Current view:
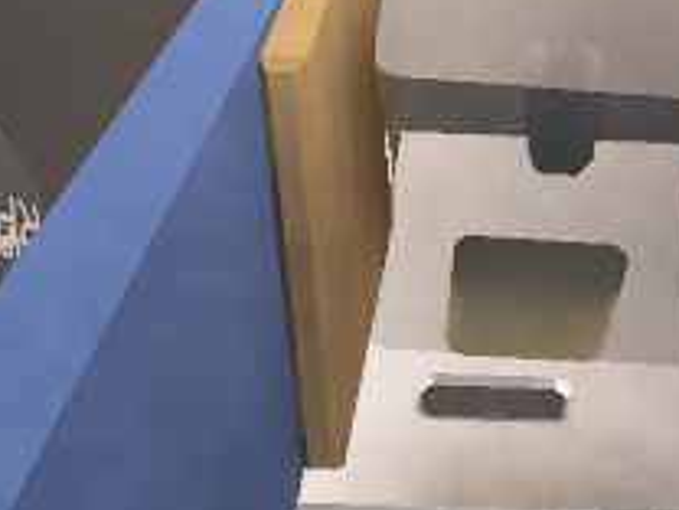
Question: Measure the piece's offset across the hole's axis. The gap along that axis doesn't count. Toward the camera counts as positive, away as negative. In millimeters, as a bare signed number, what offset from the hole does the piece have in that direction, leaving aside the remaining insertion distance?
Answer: 2
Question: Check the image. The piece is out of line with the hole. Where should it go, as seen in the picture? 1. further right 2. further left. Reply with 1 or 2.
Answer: 2
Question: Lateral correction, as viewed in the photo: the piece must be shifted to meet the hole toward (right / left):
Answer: Left
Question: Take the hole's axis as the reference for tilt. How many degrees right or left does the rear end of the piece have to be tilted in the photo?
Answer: 2° left.
